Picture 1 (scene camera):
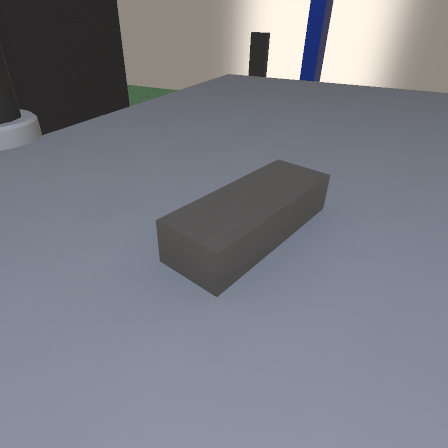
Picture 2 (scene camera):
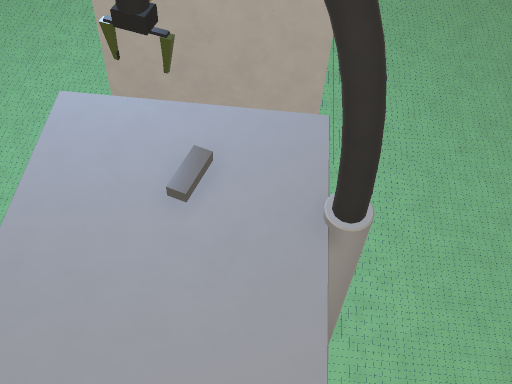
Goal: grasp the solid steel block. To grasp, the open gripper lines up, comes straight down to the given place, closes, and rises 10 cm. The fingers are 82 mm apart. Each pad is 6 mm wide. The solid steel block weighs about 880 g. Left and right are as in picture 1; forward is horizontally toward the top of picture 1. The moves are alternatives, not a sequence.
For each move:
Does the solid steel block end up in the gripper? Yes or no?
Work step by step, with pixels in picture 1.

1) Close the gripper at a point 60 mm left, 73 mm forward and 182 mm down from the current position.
Open fingertips: (187, 170) and (316, 214)
Their height above the table: 31 mm
Way in: clear.
Between the pads: nothing. They close 6 mm short of it.
Answer: No

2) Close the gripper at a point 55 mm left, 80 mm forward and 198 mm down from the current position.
Open fingertips: (197, 189) and (318, 234)
Their height above the table: 15 mm
Way in: clear.
The fingers overlap it by 10 mm from their tips.
Width at the pads: 40 mm
Once gripped, the pads press on it head-on.
Weight: about 880 g
Center of mass: (254, 213), 1 mm horizontally from the middle of where it's gripped
The pads can hold that.
Answer: Yes

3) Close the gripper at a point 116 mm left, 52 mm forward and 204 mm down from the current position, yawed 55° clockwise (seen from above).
Open fingertips: (112, 302) and (152, 205)
Their height above the table: 9 mm
Way in: clear.
Between the pads: nothing. They close 9 mm to the side of it.
Answer: No
